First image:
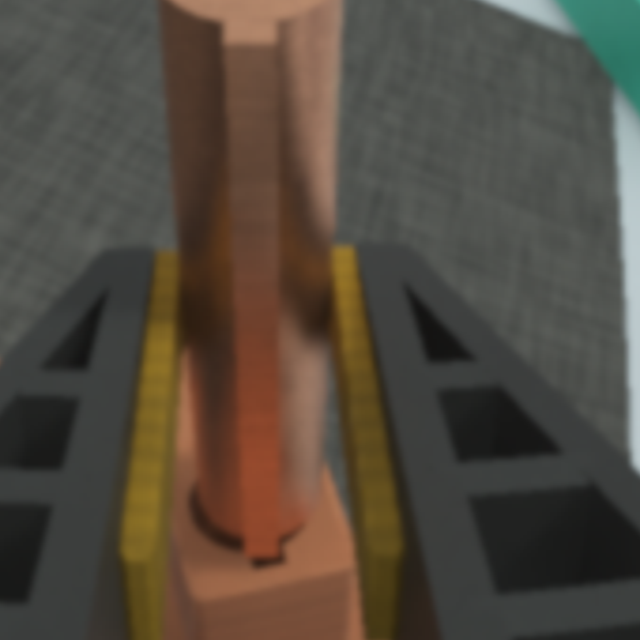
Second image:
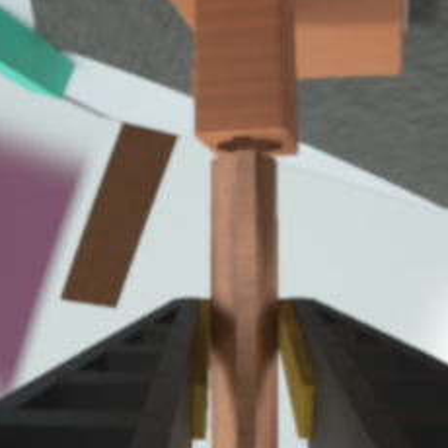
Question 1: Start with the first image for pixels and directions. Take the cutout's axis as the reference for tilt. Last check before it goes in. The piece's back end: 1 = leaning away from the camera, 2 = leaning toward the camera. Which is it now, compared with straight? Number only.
2
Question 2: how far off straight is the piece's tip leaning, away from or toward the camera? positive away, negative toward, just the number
+3°
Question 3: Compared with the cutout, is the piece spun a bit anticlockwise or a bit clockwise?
clockwise
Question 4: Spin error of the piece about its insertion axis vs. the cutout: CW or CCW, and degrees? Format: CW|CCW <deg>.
CW 13
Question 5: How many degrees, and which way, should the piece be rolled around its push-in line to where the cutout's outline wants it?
13° counterclockwise.
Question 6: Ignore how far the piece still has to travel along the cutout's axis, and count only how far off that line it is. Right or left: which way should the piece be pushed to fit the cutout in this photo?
It should be pushed to the left.
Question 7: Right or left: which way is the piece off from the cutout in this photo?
It's off to the right.
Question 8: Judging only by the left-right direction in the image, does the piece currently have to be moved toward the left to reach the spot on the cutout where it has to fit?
Yes
